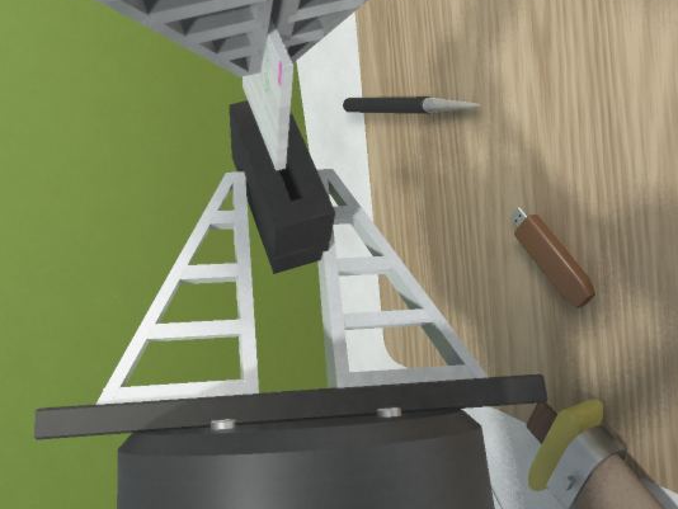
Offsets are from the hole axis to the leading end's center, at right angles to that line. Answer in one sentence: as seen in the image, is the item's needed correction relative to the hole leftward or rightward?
Its needed correction is rightward.
